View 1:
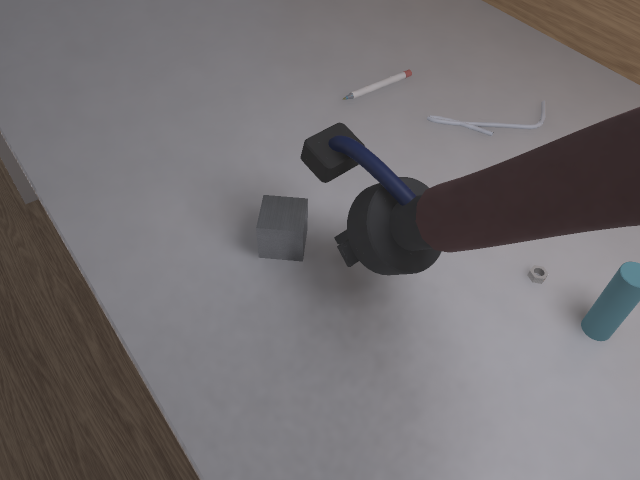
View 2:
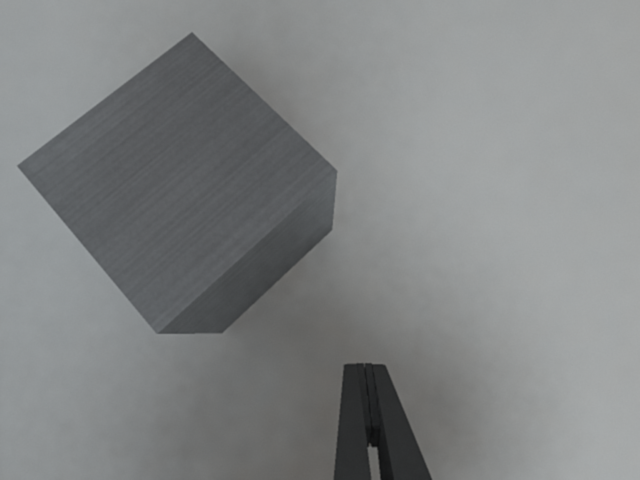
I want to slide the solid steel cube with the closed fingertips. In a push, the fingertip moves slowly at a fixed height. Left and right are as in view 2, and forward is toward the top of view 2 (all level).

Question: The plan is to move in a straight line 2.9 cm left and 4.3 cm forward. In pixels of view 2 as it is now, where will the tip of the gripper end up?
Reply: (254, 209)

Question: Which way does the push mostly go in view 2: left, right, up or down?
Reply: up

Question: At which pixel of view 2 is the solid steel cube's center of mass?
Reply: (209, 204)

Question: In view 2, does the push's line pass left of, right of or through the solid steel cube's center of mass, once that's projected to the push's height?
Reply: Right of it

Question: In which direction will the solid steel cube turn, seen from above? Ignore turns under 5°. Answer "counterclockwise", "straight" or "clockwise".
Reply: counterclockwise

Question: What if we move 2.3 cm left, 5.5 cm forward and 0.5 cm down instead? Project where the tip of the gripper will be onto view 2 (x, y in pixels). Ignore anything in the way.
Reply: (281, 174)
